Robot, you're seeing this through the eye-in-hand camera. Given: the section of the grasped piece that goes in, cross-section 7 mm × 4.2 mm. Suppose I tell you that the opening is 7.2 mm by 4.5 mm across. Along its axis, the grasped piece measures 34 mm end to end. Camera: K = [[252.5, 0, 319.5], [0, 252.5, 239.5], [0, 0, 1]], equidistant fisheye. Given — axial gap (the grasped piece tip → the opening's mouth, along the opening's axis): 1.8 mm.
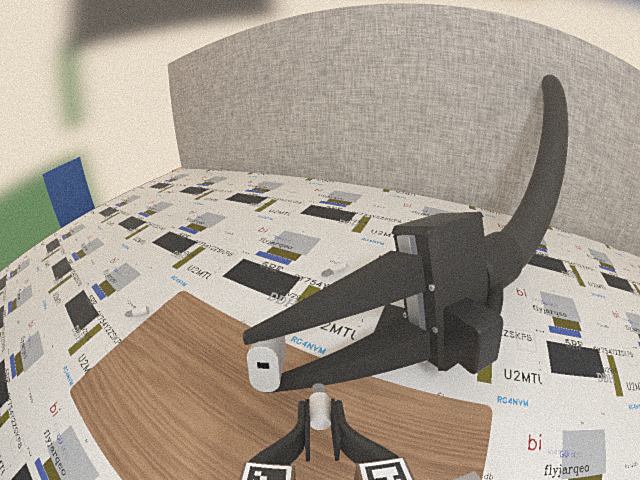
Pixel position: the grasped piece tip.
(318, 384)
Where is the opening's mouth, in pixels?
(263, 365)
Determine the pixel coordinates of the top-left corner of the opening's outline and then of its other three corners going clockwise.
(256, 362), (269, 362), (269, 369), (257, 368)
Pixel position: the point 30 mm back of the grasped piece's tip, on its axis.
(320, 418)
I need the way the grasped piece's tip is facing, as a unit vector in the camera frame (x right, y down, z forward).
[-0.04, -0.06, 1.00]
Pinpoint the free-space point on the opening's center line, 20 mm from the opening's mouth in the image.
(256, 384)
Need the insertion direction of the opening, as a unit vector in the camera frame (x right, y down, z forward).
[-0.04, -0.05, 1.00]
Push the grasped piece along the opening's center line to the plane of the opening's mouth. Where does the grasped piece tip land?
(318, 382)
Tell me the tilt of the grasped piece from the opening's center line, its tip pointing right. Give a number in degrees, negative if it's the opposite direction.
0
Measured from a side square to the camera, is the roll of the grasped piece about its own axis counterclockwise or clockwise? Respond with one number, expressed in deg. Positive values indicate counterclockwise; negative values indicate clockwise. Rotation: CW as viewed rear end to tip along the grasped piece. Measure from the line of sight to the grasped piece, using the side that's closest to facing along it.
-4
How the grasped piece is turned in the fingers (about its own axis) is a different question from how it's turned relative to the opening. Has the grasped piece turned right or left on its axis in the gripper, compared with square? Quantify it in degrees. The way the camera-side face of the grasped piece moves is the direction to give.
right, 1°
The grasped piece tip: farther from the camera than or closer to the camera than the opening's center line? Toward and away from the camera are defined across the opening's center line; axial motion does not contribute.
farther
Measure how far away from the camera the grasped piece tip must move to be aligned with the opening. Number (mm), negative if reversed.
-7.3
